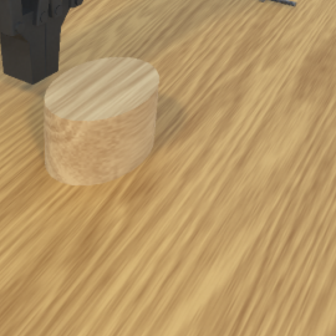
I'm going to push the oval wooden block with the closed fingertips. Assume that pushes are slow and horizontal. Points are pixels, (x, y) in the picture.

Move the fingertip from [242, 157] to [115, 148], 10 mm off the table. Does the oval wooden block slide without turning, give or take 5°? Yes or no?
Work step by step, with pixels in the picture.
In the picture, it goes mostly left.
The center of mass is at [102, 117]. Projected to the push's height, it's at [101, 126].
The push's line passes below the center of mass.
Pushing left, below the center of mass, turns it clockwise.
Answer: No
